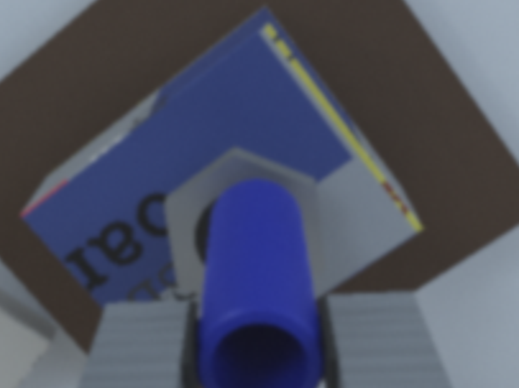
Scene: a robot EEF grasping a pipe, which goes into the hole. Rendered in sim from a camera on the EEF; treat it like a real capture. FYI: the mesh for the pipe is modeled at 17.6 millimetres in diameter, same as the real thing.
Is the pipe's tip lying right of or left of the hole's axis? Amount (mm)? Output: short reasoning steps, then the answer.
Tip at [256, 222], hole at [245, 238]
Gap along the axis ≈ 2.5 mm
Pushed straight in, it lands at [256, 217]
Its miss has a component of 11.0 px right
Scale that way ≈ 5.08 px/mm
Offset = 11.0 / 5.08 = 2.2 mm
Answer: right, 2.2 mm
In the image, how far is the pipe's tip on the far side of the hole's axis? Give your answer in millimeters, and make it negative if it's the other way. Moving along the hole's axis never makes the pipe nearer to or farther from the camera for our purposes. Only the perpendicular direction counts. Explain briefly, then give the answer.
Tip at [256, 222], hole at [245, 238]
Gap along the axis ≈ 2.5 mm
Pushed straight in, it lands at [256, 217]
Its miss has a component of 20.5 px towards the camera
Scale that way ≈ 4.73 px/mm
Offset = 20.5 / 4.73 = 4.3 mm
Answer: -4.3
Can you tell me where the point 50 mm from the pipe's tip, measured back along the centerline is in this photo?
[259, 344]
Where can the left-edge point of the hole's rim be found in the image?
[194, 238]
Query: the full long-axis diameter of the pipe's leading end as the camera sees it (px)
91 px
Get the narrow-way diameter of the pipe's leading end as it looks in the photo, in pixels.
84 px
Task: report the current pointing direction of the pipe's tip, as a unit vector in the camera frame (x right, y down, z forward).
[0.08, -0.36, 0.93]
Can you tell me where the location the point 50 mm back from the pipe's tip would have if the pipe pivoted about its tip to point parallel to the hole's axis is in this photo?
[259, 344]
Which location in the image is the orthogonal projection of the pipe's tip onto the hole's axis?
[245, 243]
